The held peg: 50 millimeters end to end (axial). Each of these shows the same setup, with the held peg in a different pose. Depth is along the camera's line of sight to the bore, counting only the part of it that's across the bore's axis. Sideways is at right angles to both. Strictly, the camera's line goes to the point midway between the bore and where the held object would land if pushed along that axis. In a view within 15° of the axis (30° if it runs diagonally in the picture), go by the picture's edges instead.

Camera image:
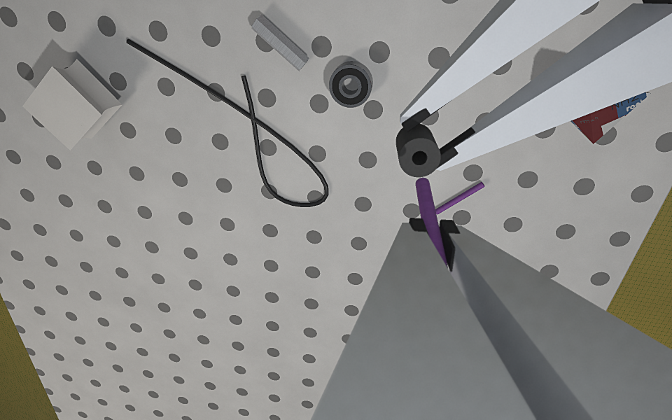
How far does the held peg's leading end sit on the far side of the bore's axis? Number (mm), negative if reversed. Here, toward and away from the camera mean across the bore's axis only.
+3.6
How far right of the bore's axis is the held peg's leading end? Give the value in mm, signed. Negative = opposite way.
-1.8
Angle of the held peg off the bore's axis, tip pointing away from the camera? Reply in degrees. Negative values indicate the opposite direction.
-8
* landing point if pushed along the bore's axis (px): (417, 167)

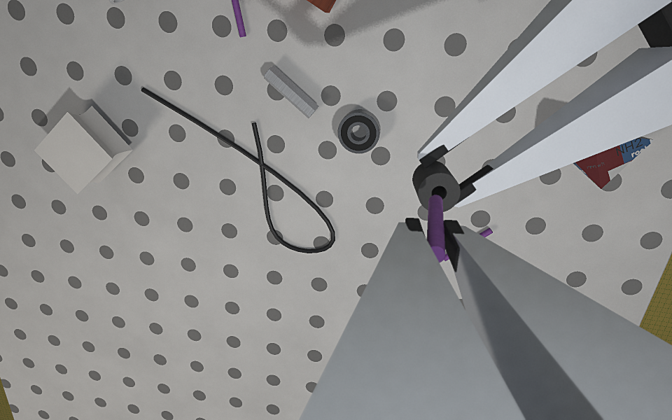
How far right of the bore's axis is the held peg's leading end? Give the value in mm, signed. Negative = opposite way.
-2.7
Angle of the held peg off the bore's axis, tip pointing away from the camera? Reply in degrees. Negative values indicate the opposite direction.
+4
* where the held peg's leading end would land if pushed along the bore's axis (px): (431, 193)

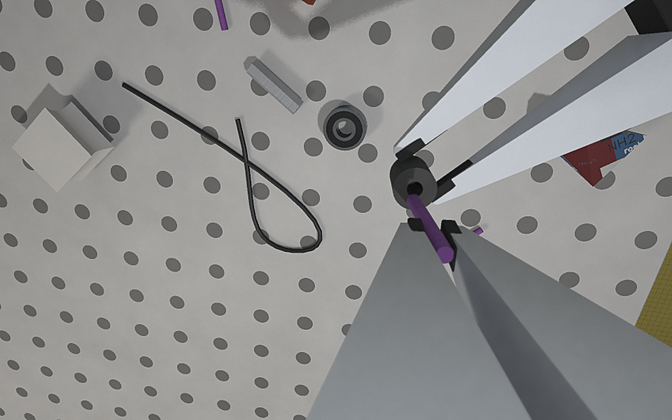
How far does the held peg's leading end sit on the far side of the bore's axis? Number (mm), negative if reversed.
+4.0
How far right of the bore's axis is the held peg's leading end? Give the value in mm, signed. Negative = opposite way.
-2.0
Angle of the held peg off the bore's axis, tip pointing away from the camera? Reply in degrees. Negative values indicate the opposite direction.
-2
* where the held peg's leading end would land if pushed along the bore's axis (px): (413, 200)

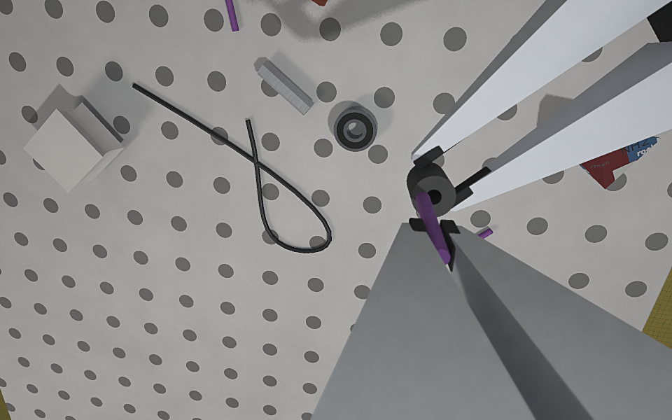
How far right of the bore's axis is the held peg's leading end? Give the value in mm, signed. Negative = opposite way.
-4.0
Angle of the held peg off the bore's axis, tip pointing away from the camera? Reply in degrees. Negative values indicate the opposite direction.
-1
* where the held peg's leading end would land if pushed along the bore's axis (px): (422, 197)

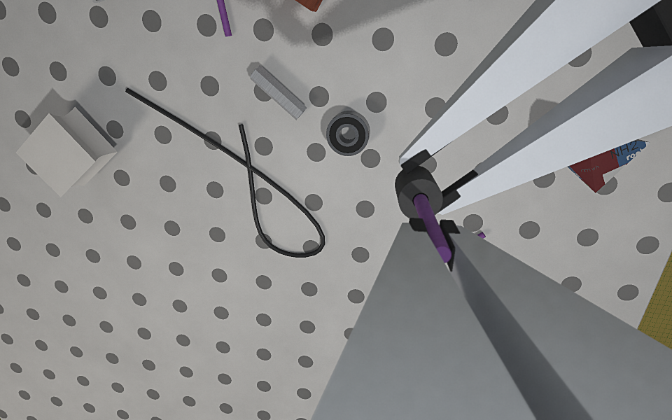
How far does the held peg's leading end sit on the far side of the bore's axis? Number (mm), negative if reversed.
0.0
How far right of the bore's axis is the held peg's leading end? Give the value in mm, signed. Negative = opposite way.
0.0
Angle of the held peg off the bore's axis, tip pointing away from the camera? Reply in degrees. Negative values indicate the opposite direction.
0
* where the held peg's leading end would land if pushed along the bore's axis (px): (420, 200)

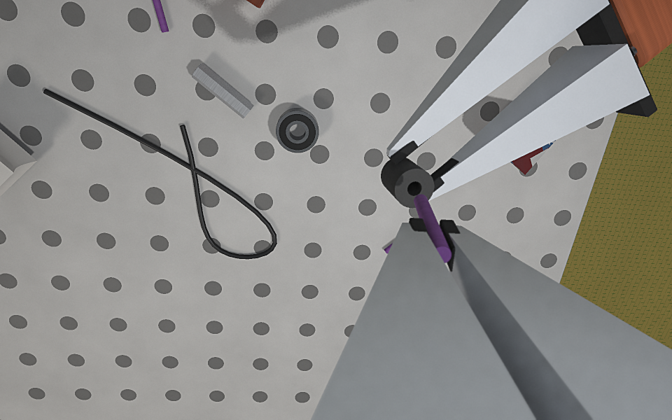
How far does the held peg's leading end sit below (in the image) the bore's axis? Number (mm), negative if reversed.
+1.1
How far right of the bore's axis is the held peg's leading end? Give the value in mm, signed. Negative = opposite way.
-1.7
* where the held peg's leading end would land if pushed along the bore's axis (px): (410, 191)

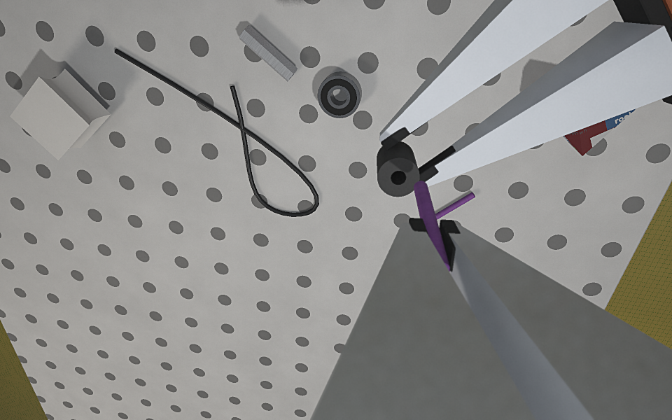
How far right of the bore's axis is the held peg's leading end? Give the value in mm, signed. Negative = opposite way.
+7.7
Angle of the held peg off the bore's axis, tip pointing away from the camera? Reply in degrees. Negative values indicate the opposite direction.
-6
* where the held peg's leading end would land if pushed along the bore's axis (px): (417, 176)

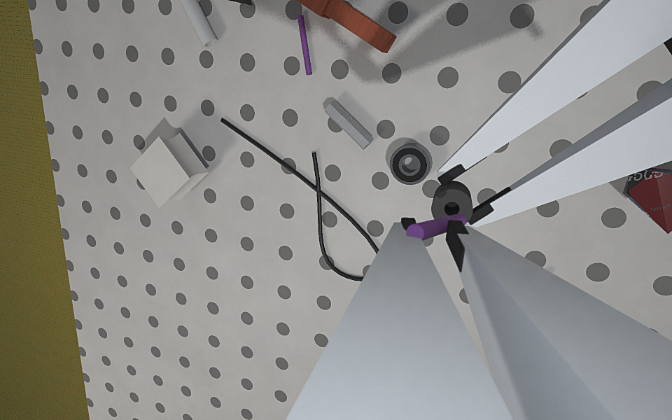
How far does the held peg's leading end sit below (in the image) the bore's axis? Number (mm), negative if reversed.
+0.5
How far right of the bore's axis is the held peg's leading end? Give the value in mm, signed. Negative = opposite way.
+3.2
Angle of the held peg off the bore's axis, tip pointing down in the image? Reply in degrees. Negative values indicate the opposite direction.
+8
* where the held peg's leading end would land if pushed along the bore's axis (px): (459, 210)
